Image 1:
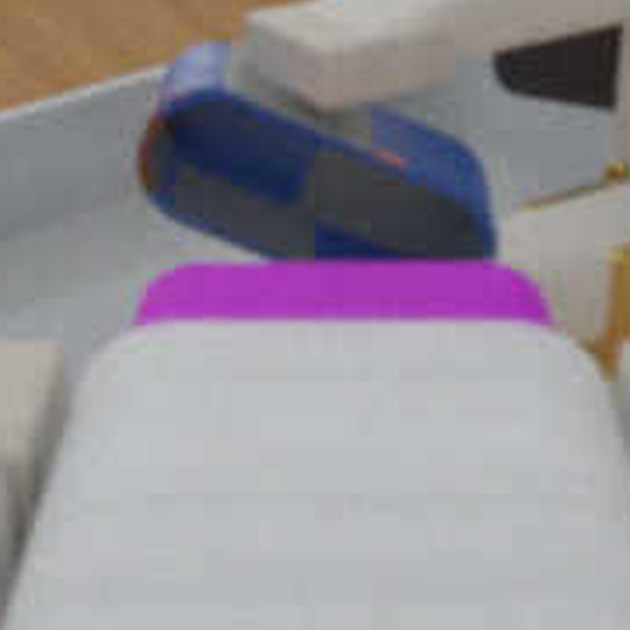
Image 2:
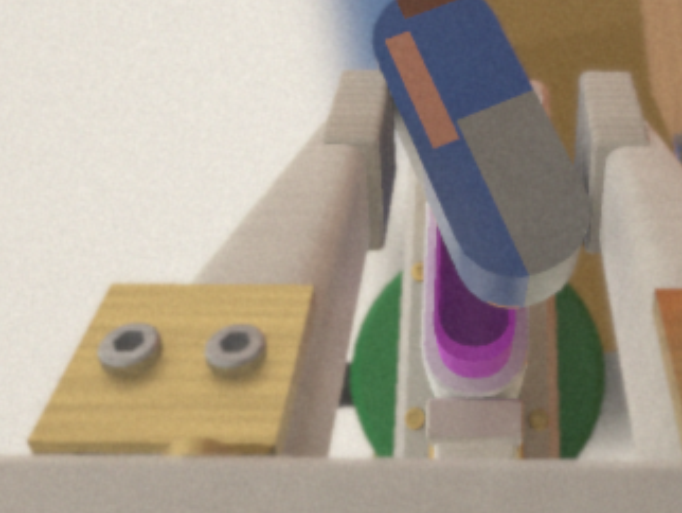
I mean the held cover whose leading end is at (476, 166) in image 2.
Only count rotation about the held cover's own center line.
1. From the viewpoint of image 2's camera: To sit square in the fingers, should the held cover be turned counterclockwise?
no
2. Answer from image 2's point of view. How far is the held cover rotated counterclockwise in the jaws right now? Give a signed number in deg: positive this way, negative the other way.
24
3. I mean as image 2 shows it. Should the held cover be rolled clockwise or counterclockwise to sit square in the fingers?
clockwise
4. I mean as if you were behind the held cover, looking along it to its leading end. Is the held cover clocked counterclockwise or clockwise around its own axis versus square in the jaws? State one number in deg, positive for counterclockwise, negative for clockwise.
24
